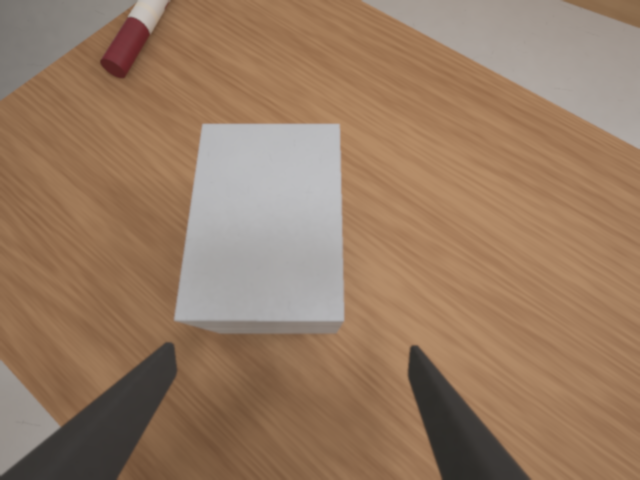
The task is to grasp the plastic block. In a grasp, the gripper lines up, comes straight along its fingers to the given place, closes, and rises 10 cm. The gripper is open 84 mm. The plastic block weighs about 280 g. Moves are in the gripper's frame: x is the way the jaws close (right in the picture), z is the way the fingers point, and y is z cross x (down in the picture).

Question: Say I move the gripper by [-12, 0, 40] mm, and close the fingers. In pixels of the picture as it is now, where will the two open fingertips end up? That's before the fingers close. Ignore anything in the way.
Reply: [187, 307] and [362, 309]

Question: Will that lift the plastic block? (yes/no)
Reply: yes
